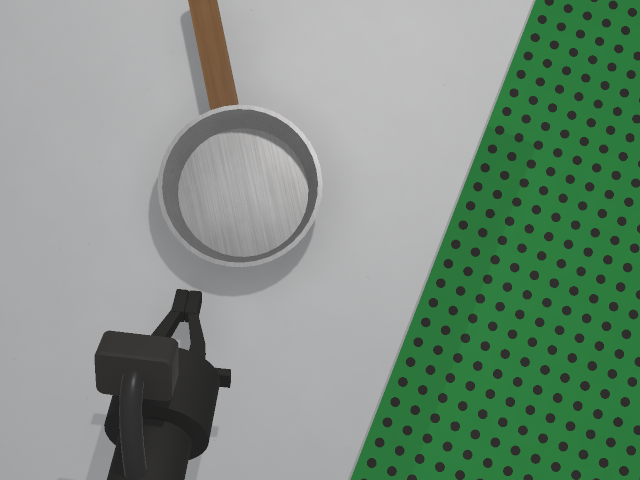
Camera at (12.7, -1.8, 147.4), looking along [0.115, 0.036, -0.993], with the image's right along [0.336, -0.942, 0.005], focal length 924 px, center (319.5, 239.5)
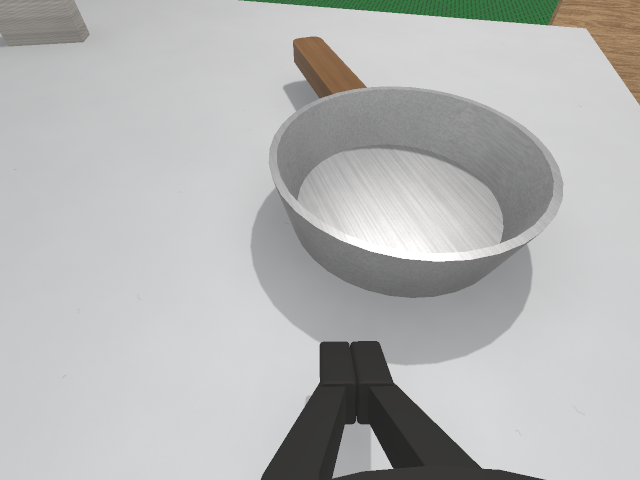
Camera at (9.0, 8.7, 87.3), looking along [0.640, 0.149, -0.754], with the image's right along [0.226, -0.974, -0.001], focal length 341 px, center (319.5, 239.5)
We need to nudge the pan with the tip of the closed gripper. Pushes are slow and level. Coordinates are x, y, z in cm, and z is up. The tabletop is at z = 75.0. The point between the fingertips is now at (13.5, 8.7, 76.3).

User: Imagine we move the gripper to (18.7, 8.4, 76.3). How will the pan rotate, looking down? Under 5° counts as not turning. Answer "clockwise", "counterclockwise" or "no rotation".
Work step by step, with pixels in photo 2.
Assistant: The push goes from (349, 359) to (377, 243).
In photo 2, it goes mostly up.
The center of mass is at (392, 178).
The push's line passes through the center of mass.
Pushing up, through the center of mass, slides it with almost no turn.
Answer: no rotation
